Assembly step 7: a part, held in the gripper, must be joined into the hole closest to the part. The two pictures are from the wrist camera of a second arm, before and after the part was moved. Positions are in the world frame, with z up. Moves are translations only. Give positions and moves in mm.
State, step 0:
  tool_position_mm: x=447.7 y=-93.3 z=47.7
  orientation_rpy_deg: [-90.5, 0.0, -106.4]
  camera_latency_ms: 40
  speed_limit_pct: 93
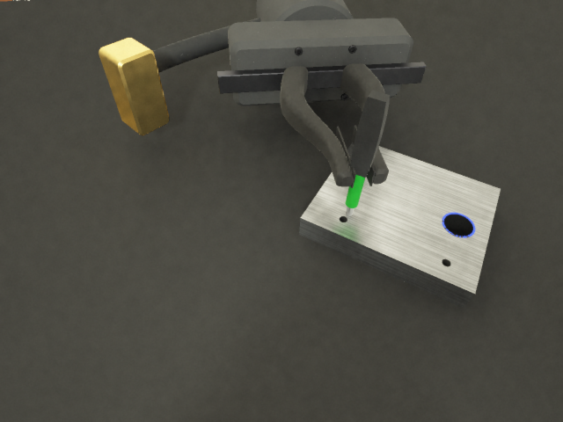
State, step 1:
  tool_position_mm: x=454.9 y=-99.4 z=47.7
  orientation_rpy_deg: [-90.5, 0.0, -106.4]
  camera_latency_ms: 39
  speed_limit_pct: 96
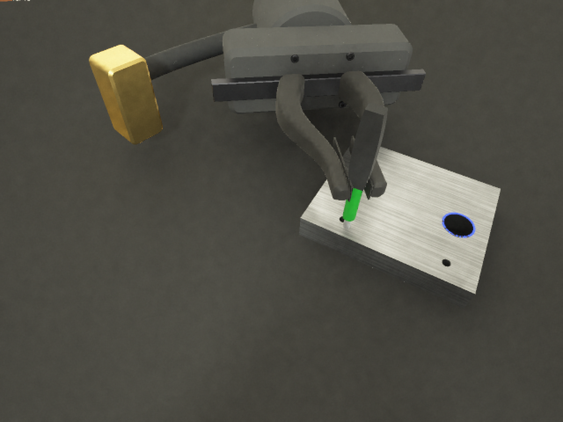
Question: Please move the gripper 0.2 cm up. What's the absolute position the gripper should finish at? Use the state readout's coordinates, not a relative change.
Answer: x=454.9 y=-99.4 z=49.7
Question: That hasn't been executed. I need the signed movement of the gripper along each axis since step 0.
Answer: x=7.2 y=-6.1 z=0.0
